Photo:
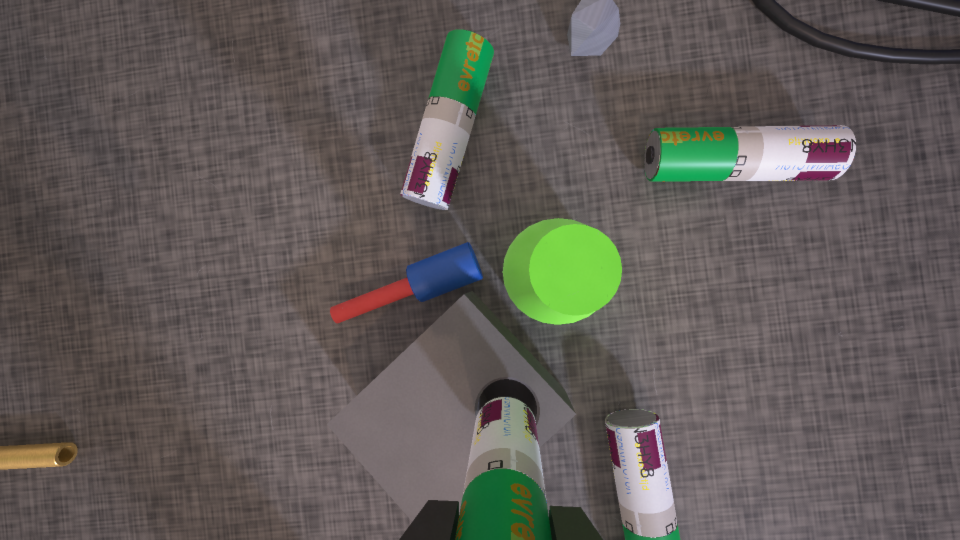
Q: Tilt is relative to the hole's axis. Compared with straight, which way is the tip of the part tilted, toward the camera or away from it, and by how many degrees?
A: Toward the camera, 7°

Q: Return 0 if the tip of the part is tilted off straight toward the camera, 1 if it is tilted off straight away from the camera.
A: 0

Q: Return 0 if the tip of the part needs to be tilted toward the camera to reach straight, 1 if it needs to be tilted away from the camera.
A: 1

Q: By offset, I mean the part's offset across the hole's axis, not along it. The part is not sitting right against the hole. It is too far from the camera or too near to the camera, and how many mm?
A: Too far from the camera, by 3.0 mm.

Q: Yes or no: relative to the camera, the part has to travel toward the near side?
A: Yes

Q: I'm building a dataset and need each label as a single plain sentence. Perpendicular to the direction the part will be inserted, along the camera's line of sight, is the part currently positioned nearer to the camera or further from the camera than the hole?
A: It is positioned further from the camera.
